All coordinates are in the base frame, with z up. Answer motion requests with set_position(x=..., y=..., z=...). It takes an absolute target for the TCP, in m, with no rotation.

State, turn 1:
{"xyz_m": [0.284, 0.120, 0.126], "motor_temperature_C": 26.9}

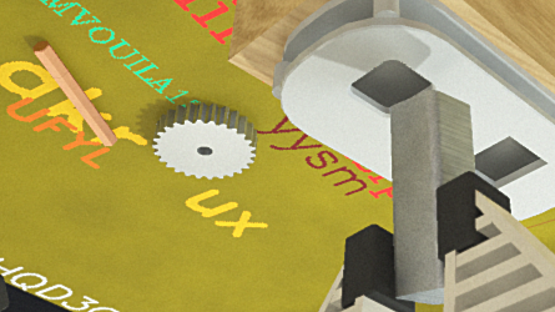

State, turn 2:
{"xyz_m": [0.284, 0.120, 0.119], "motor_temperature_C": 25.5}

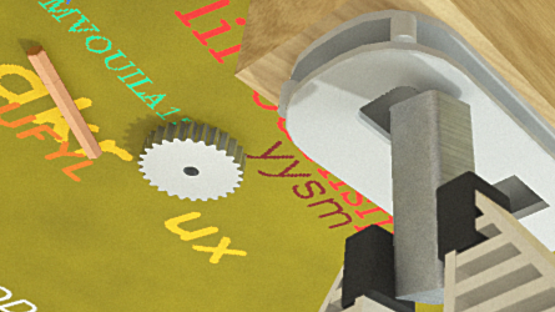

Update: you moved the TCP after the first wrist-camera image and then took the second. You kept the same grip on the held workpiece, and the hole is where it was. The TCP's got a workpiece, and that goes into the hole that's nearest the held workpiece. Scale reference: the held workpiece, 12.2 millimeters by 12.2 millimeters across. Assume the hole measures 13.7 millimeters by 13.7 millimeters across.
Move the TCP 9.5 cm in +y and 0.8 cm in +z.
set_position(x=0.284, y=0.215, z=0.127)
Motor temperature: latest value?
25.5 C
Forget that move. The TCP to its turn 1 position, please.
set_position(x=0.284, y=0.120, z=0.126)
